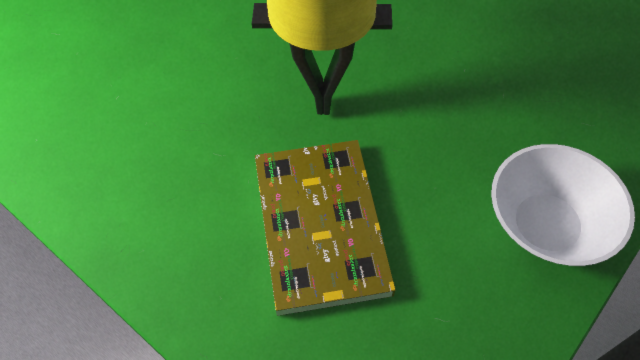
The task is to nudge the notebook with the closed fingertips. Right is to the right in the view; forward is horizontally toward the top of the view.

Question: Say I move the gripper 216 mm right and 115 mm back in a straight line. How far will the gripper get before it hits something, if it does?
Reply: About 159 mm
